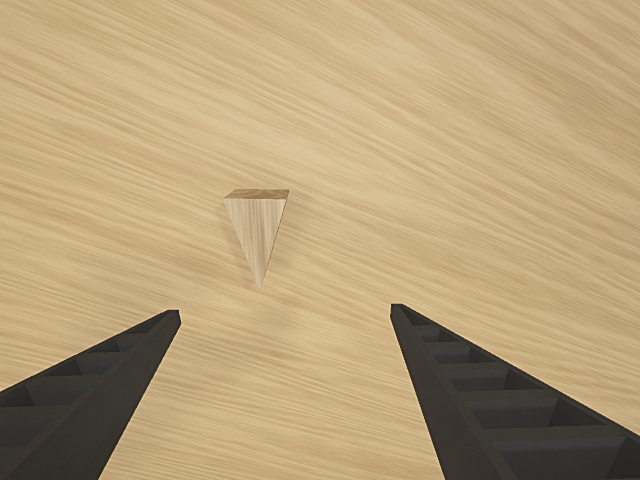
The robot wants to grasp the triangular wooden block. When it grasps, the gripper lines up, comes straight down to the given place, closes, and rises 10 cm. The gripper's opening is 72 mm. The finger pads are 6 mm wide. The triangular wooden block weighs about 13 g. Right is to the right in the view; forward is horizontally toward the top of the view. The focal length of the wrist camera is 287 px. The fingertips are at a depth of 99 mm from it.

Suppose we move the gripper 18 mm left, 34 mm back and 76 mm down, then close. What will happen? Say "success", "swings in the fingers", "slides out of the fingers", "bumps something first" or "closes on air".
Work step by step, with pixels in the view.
Open fingertips: (211, 290) and (326, 287)
Their height above the table: 8 mm
Way in: clear.
Between the pads: nothing. They close 6 mm to the side of it.
Answer: closes on air

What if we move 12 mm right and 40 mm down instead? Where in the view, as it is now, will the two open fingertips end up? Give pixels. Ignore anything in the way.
(241, 265) and (393, 262)

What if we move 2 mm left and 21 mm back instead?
(183, 366) and (379, 359)
